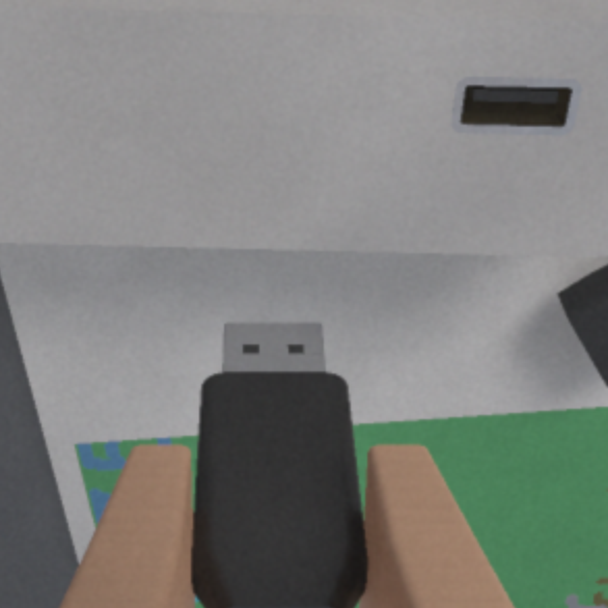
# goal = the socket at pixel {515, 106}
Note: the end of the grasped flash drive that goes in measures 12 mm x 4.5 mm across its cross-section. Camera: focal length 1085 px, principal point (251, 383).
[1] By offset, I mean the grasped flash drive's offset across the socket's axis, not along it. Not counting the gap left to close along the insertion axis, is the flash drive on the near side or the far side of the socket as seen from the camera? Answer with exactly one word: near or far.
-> far
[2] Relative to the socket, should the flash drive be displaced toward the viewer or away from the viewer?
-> Toward the viewer
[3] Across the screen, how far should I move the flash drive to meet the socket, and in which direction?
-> 33 mm to the right
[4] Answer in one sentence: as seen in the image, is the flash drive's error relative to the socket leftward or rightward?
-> Its error is leftward.
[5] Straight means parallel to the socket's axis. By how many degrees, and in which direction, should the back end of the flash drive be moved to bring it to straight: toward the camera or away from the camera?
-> 2.2°, toward the camera
